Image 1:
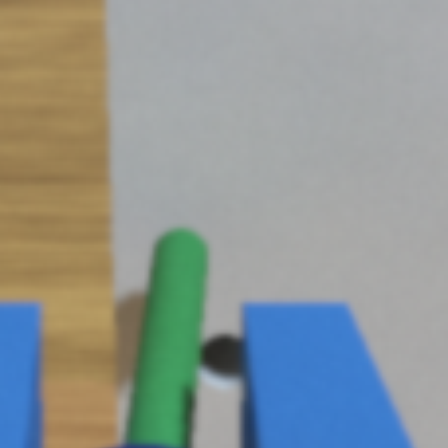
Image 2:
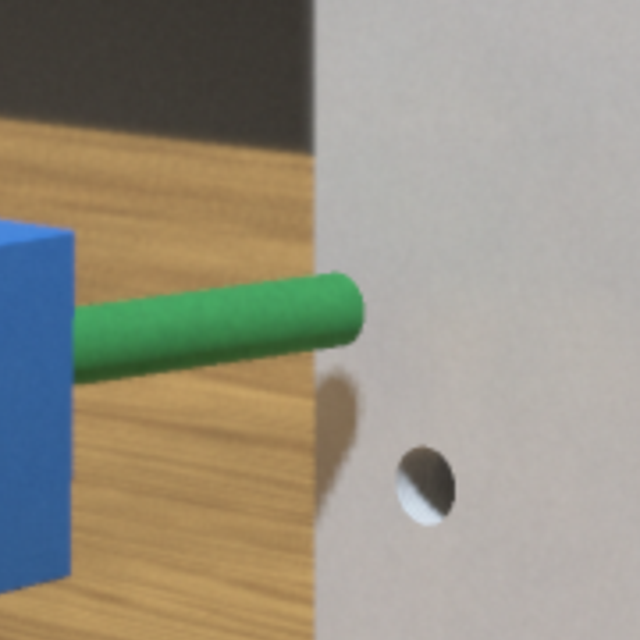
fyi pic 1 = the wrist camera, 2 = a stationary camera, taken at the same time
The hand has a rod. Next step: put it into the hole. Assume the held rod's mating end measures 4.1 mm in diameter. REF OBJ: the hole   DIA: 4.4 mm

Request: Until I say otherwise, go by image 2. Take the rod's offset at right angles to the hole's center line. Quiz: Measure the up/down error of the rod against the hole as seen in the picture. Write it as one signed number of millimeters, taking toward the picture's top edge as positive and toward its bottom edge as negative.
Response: +10.4 mm

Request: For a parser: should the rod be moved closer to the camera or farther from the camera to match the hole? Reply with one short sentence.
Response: It should be moved closer to the camera.

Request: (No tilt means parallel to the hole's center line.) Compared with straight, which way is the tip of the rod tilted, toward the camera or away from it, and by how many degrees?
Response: Toward the camera, 3.2°
